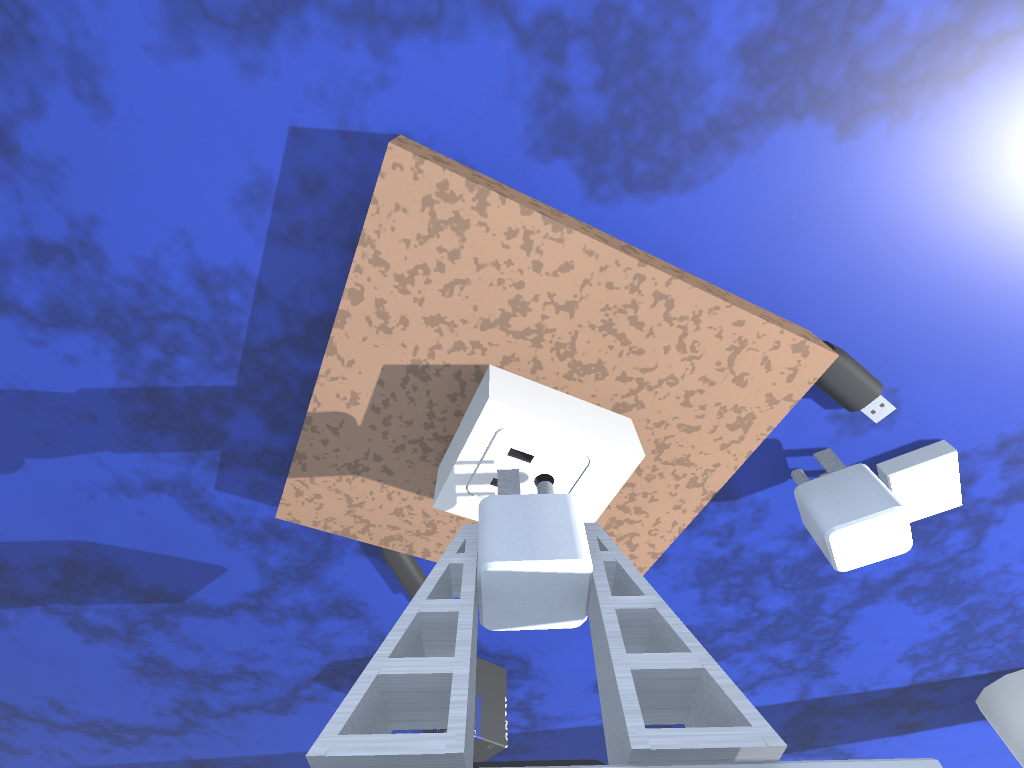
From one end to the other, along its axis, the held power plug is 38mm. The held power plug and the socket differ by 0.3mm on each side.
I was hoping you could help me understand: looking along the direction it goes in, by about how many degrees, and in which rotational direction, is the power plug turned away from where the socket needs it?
25° counterclockwise

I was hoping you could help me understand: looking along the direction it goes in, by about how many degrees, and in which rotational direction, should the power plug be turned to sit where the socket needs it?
25° clockwise

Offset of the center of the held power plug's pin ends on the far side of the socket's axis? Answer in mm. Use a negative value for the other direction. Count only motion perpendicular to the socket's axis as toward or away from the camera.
0.6

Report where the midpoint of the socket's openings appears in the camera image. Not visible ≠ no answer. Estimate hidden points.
[527, 475]

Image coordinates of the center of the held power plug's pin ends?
[525, 486]

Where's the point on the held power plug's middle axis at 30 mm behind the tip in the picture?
[532, 569]

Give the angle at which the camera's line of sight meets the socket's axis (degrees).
42 deg

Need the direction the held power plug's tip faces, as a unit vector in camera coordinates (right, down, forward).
[-0.04, -0.52, 0.85]

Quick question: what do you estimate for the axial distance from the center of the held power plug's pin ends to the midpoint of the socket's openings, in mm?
3.9 mm

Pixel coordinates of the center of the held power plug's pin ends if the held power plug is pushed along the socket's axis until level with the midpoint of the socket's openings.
[524, 477]

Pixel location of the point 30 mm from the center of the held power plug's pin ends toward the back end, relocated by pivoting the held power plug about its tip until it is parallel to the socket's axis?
[530, 569]
